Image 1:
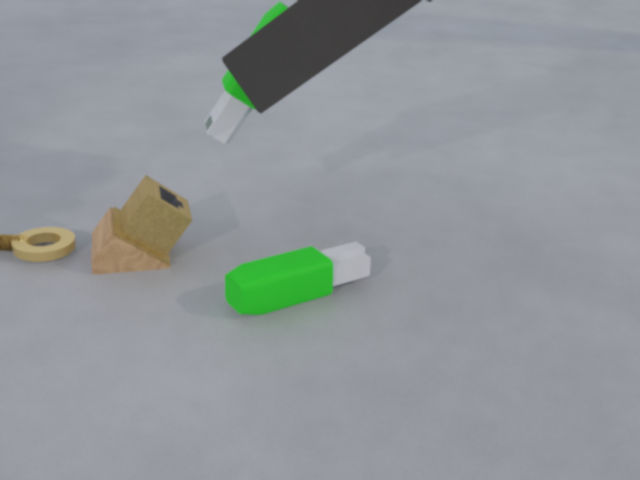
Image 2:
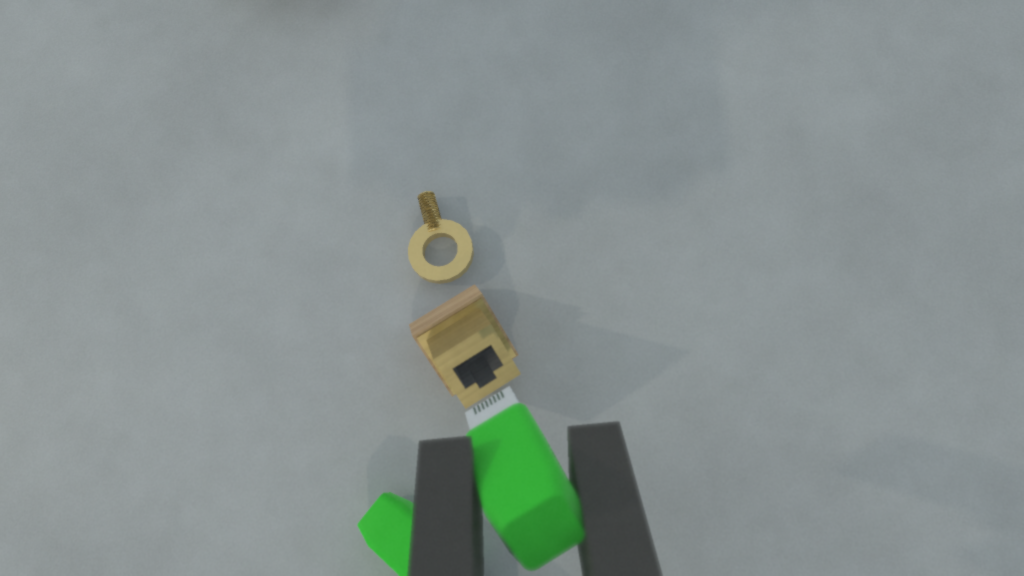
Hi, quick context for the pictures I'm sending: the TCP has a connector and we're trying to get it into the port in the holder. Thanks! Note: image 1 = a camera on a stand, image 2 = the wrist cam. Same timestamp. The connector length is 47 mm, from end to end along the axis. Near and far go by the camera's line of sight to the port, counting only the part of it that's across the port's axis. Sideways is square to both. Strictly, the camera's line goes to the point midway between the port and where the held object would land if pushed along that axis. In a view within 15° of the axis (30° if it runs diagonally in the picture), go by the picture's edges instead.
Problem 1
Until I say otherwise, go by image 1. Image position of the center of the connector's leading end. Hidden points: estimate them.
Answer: (213, 133)
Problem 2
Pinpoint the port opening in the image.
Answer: (168, 197)
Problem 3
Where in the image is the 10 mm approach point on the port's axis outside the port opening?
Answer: (185, 173)
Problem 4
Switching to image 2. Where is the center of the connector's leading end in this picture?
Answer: (494, 410)
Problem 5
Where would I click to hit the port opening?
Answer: (478, 366)
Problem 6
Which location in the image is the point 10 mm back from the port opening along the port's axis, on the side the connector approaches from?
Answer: (485, 381)
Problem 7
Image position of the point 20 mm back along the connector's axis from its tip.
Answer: (511, 451)
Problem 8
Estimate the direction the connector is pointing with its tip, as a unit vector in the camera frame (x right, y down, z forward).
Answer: [-0.19, -0.22, 0.96]
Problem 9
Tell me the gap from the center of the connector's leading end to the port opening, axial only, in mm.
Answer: 26.8
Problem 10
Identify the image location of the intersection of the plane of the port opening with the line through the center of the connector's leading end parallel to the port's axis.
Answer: (472, 367)
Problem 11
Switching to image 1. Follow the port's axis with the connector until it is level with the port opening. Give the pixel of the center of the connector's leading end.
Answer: (167, 197)
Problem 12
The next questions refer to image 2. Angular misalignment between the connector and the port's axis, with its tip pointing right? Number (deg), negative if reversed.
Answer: +2
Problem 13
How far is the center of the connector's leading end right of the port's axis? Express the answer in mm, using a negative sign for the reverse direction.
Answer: -1.4
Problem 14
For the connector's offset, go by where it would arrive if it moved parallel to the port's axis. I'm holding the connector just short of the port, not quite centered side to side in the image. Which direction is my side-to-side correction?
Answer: Rightward.
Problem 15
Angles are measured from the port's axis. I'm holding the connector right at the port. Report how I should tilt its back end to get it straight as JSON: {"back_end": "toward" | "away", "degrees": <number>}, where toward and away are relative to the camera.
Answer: {"back_end": "away", "degrees": 3}
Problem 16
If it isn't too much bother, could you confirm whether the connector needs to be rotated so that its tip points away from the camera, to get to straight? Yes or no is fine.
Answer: No
